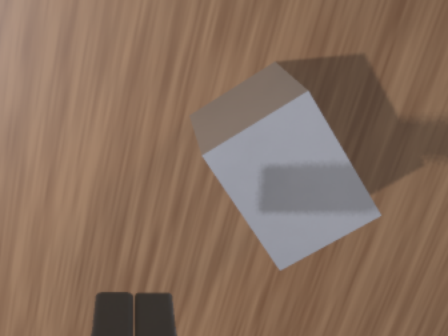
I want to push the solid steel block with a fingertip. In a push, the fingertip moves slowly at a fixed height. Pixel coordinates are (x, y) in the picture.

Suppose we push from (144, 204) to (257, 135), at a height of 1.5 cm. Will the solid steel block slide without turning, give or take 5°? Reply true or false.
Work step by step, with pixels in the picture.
In the picture, it goes mostly right.
The center of mass is at (277, 161). Projected to the push's height, it's at (272, 153).
The push's line passes above the center of mass.
Pushing right, above the center of mass, turns it clockwise.
Answer: false
